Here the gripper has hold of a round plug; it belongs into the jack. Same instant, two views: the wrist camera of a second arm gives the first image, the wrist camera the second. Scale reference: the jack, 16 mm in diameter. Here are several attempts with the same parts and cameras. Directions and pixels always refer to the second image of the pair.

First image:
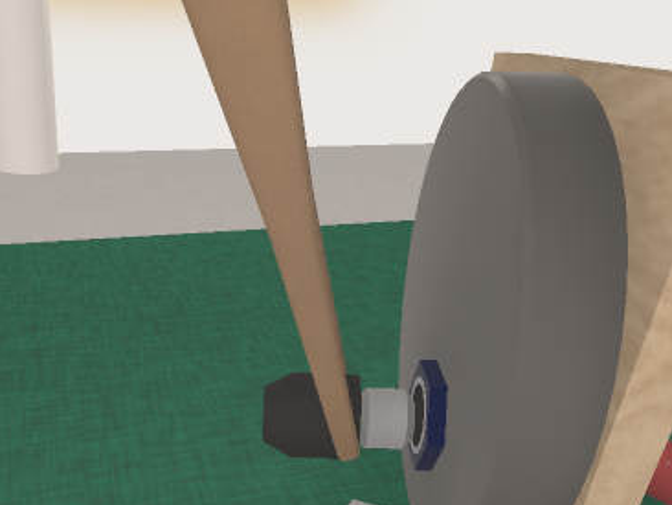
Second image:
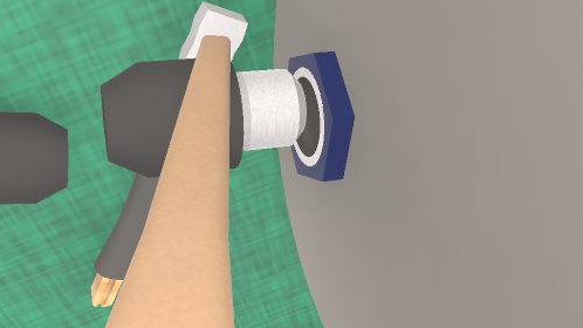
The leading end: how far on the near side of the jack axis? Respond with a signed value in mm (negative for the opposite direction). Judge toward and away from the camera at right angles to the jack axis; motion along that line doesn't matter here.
-1.1
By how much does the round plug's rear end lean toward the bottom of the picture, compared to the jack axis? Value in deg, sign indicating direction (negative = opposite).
0.0
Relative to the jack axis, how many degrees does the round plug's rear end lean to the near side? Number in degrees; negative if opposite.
0.0
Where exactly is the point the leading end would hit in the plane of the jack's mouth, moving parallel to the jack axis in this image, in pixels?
[302, 106]
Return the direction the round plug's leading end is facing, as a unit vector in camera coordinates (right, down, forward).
[0.96, -0.10, 0.25]

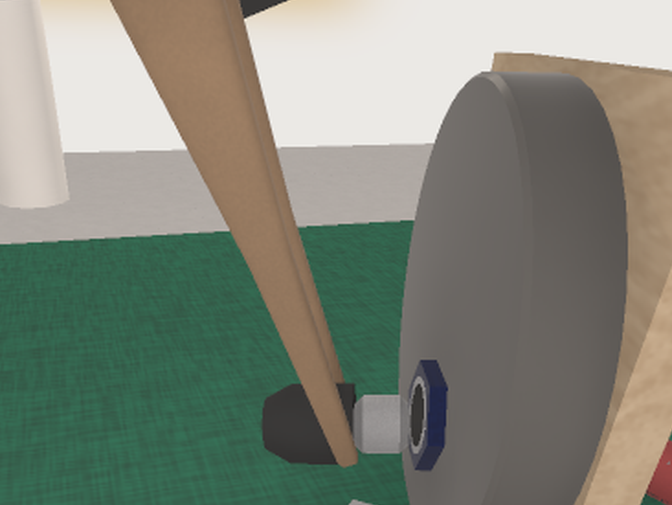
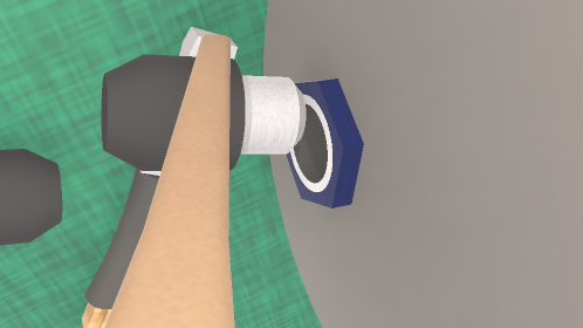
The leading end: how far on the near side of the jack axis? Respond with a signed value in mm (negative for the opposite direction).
-2.0
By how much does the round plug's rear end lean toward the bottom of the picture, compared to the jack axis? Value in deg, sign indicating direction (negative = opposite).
-9.0
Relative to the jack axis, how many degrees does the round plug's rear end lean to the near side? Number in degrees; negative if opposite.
-1.3
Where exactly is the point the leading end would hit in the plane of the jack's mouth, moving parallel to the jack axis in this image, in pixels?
[300, 115]
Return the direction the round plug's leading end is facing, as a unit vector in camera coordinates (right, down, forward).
[0.95, 0.00, 0.30]

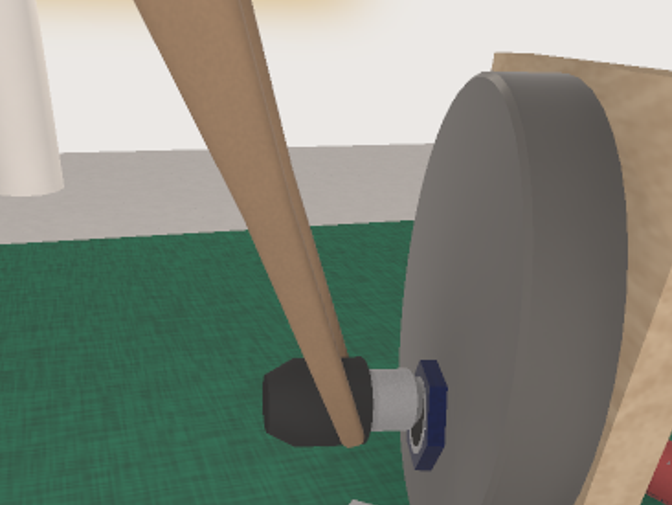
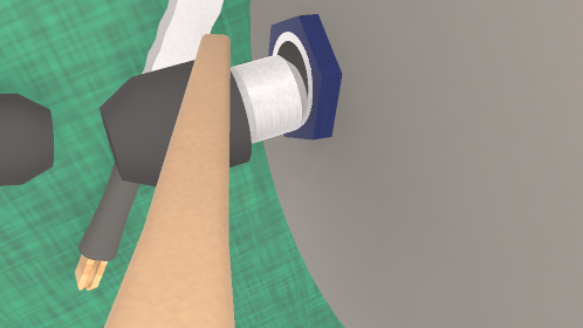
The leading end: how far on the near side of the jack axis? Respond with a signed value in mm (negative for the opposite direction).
4.0
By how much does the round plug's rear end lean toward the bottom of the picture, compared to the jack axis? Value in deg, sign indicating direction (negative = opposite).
8.3
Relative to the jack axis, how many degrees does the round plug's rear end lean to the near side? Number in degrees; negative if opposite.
-4.1
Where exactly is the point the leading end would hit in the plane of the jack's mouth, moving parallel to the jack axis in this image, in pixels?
[300, 88]
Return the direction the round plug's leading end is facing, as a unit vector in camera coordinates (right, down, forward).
[0.93, -0.29, 0.24]

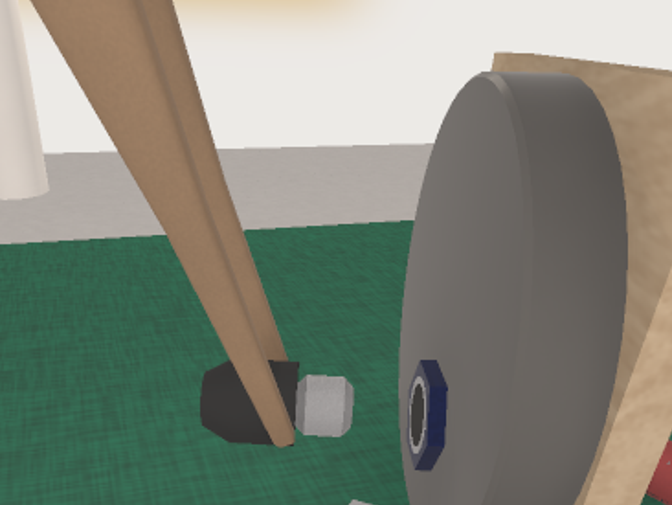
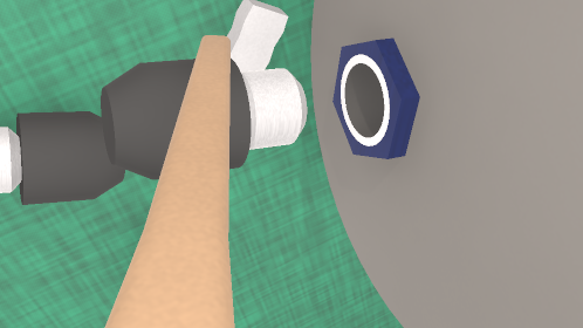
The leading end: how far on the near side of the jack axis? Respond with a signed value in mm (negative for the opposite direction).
1.3
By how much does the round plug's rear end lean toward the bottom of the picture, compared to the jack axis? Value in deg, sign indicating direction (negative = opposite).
-1.8
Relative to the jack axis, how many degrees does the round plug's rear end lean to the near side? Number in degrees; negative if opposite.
1.3
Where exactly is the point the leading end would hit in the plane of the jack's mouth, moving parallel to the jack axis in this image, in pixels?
[366, 95]
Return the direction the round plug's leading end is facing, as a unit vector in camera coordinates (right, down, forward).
[0.93, -0.12, 0.34]

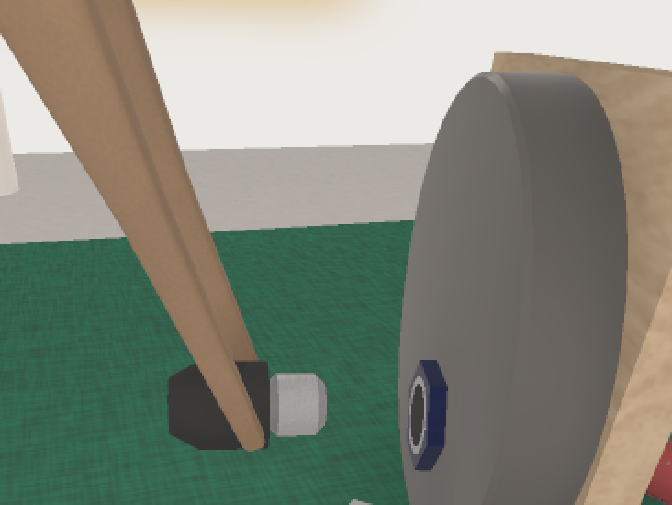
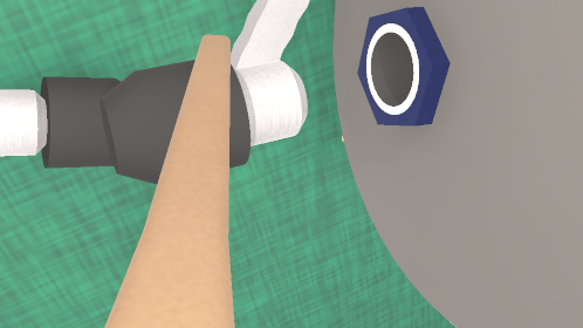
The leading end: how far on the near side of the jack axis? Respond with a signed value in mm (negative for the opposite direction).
1.8
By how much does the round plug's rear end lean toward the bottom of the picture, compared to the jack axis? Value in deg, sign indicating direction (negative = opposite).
5.7
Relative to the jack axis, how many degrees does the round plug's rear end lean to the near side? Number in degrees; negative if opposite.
-2.8
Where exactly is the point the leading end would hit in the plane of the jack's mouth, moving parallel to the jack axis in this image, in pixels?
[397, 85]
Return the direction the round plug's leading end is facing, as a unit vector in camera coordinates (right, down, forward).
[0.93, -0.22, 0.28]
